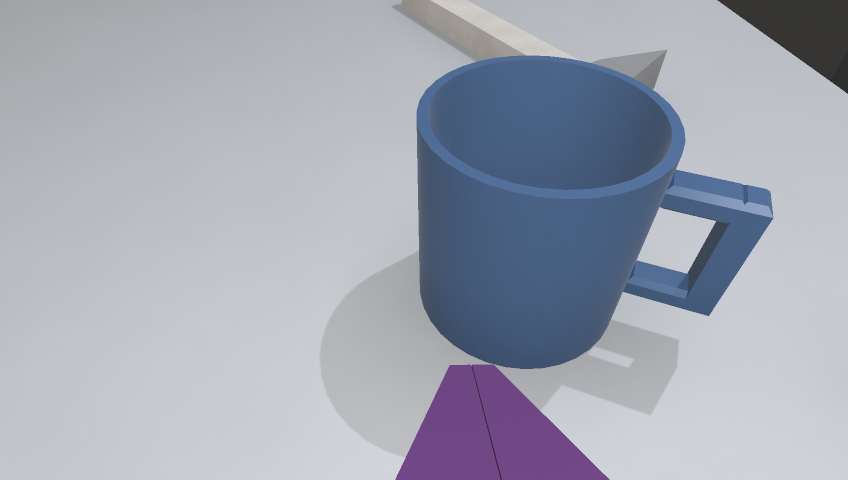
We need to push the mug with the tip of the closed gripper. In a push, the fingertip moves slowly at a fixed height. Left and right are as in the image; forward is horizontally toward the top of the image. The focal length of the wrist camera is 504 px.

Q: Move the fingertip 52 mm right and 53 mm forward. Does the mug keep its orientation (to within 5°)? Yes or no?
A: No

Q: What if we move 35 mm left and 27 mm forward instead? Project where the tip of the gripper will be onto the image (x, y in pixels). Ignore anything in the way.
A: [325, 298]

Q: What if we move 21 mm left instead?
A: [374, 396]

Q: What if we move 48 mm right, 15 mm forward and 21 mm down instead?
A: [644, 382]
